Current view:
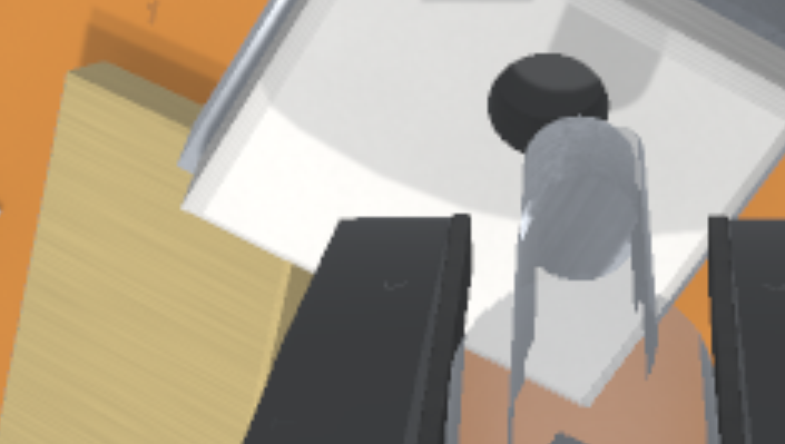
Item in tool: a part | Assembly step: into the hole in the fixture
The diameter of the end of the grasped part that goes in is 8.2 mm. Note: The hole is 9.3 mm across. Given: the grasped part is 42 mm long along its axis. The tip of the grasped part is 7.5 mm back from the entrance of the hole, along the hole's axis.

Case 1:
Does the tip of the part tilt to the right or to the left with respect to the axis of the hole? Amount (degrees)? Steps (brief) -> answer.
Tip at (579, 163)
20 mm back along its center line: (581, 327)
If it were straight, that would be at (573, 340)
The difference has a component of 7.3 px to the right
At about 16.04 px/mm, that's 7.3 / 16.04 = 0.5 mm
Its rear end leans asin(0.5 / 20) = 1° that way, so its tip points to the left
Answer: Left, 1°
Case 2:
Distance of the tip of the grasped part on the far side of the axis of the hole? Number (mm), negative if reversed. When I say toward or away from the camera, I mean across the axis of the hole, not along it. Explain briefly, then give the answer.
Tip at (579, 163), hole at (548, 106)
Gap along the axis ≈ 7.5 mm
Pushed straight in, it lands at (581, 108)
Its miss has a component of 0.7 px further from the camera
Scale that way ≈ 11.37 px/mm
Offset = 0.7 / 11.37 = 0.1 mm
Answer: 0.1
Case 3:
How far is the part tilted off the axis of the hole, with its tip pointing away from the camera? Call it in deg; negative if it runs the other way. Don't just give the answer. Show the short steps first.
Tip at (579, 163)
20 mm back along its center line: (581, 327)
If it were straight, that would be at (573, 340)
The difference has a component of 13.7 px nearer to the camera
At about 13.21 px/mm, that's 13.7 / 13.21 = 1.0 mm
Its rear end leans asin(1.0 / 20) = 3° that way, so its tip points further from the camera
Answer: 3
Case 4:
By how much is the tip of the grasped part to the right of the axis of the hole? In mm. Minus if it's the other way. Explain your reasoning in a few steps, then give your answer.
Tip at (579, 163), hole at (548, 106)
Gap along the axis ≈ 7.5 mm
Pushed straight in, it lands at (581, 108)
Its miss has a component of 33.4 px to the right
Scale that way ≈ 13.11 px/mm
Offset = 33.4 / 13.11 = 2.5 mm
Answer: 2.5
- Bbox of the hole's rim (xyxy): [488, 53, 608, 158]
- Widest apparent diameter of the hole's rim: 122 px
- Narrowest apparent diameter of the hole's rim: 105 px
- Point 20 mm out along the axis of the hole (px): (537, 265)
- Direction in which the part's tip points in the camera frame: [-0.03, -0.32, 0.95]
